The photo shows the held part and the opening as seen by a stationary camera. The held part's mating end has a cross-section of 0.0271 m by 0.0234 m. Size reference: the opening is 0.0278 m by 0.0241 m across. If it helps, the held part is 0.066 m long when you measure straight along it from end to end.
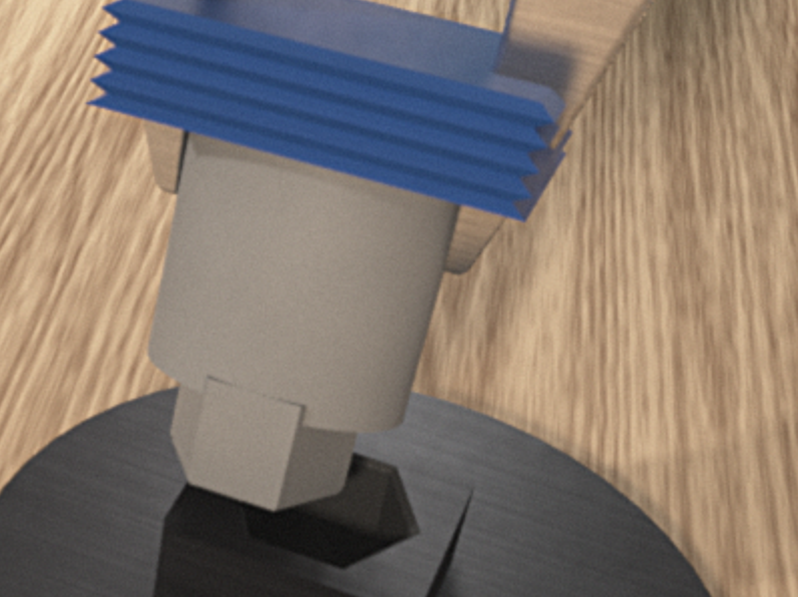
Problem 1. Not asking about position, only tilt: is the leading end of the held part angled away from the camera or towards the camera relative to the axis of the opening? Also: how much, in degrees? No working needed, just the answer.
13° towards

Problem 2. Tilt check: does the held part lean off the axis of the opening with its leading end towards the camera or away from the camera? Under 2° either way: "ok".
towards

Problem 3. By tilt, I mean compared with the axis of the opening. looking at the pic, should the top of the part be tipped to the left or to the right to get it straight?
left

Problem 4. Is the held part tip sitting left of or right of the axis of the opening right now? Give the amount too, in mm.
10.9 mm left

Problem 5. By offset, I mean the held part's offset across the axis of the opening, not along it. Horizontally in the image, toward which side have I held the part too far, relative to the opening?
The left.

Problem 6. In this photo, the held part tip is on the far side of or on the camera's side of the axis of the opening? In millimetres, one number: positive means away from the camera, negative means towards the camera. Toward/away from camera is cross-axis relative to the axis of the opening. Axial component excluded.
1.0
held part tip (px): (253, 467)
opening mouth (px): (322, 500)
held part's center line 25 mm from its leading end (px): (290, 312)
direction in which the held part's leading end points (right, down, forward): [-0.15, 0.86, 0.49]
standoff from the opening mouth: 2.8 mm
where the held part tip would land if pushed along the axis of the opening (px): (251, 481)
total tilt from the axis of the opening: 13°
